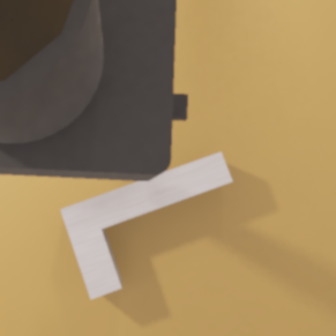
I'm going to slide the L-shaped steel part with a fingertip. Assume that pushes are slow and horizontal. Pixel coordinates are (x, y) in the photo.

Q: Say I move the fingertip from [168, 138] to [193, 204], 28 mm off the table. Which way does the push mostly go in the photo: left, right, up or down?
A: down

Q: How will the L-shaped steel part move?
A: It slides, and turns clockwise by about 25° (seen from above).
